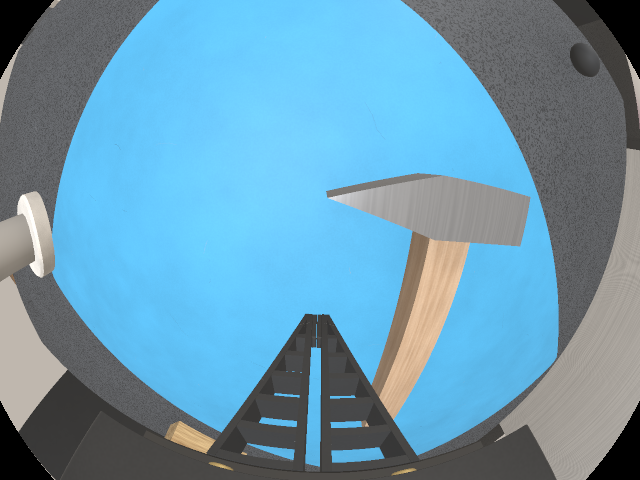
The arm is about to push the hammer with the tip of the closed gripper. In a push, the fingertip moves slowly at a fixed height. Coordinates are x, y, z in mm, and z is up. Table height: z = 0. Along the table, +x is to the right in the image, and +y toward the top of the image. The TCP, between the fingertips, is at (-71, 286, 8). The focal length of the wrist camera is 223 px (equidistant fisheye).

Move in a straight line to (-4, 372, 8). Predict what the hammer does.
It slides, and turns clockwise by about 40° (seen from above).
